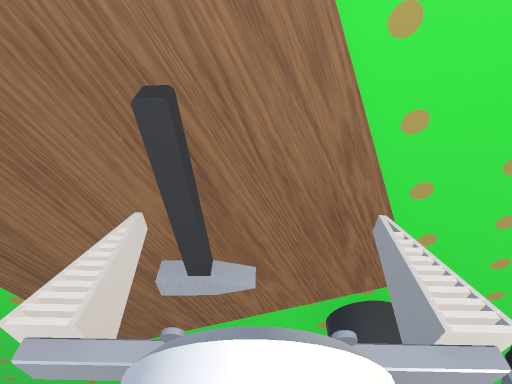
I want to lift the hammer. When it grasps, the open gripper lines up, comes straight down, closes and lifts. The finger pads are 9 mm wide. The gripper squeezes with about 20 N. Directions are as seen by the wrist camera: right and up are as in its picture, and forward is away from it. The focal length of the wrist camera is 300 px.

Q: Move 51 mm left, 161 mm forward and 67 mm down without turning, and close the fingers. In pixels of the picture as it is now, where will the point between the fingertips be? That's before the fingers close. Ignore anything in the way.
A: (200, 278)

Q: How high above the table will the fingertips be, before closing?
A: 3 mm

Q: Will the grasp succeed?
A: No

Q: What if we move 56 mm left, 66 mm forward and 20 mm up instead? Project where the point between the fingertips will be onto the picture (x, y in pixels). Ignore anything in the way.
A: (163, 176)

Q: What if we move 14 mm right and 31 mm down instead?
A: (298, 307)

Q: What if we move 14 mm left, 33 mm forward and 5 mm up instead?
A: (230, 204)

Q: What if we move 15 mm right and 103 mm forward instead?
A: (279, 207)
